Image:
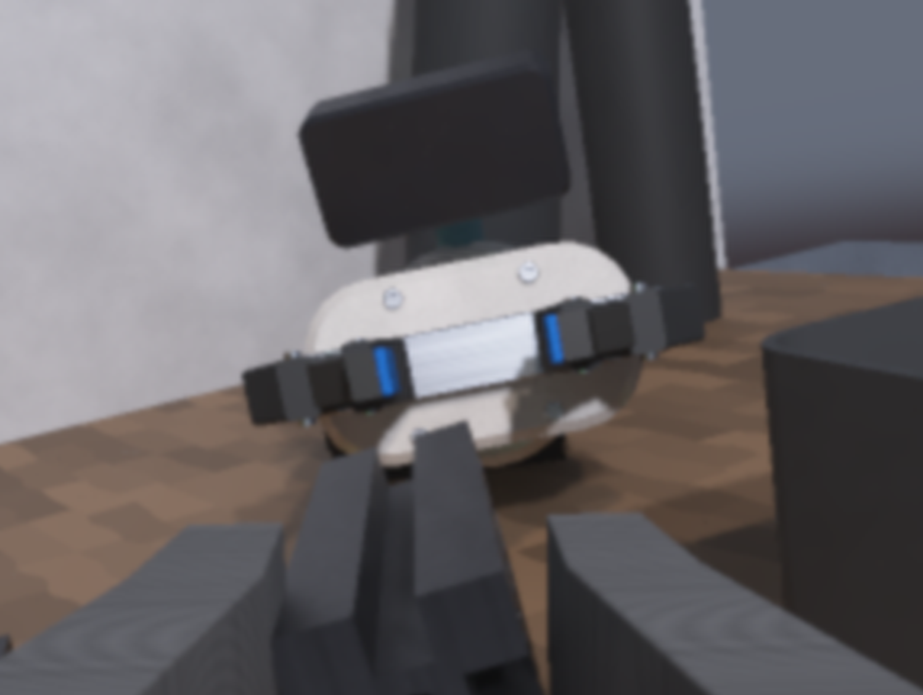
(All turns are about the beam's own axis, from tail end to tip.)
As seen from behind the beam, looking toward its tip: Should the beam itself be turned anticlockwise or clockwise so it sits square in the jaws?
Clockwise
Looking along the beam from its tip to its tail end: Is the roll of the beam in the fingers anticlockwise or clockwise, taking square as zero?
Clockwise
